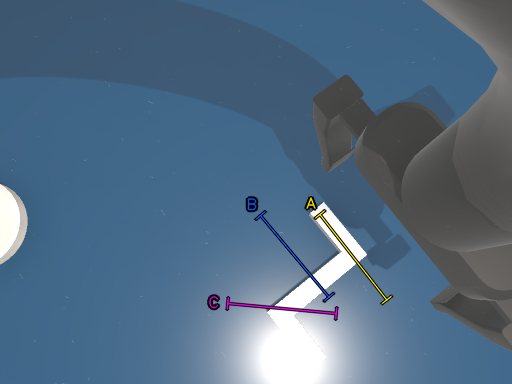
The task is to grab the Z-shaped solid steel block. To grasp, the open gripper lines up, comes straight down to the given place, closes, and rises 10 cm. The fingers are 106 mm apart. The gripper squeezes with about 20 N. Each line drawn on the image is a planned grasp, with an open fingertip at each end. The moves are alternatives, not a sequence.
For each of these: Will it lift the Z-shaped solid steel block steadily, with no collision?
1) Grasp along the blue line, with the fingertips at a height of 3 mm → Yes.
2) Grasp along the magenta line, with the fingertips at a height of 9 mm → Yes.
